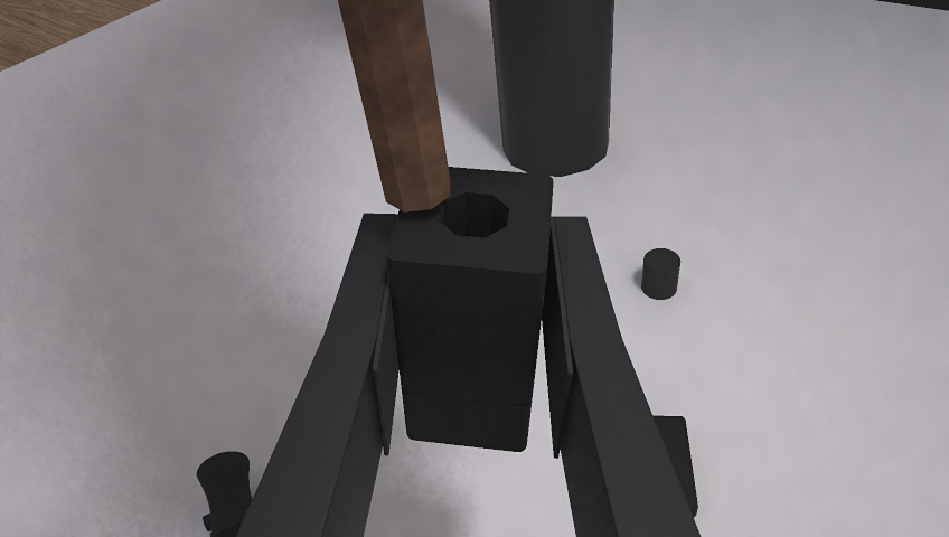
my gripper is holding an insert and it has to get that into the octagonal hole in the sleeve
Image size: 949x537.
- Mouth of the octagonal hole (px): [474, 214]
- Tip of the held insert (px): [418, 190]
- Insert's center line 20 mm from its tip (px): [396, 77]
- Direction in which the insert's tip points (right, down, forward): [0.10, 0.73, 0.68]
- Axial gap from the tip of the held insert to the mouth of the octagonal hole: 2.3 mm
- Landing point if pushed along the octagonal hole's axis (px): [419, 202]
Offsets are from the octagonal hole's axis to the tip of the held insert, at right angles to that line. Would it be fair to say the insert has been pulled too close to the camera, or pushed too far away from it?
pushed
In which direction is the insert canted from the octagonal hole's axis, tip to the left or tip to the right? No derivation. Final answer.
Right
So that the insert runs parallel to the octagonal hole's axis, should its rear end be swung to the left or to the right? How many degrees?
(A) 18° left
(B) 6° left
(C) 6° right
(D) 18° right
C
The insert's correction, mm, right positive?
8.9 mm
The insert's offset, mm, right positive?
-8.9 mm
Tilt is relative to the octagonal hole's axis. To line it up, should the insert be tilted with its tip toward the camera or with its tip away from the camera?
Tilt it 2° with its tip away from the camera.
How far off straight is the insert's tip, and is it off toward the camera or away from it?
2°, toward the camera
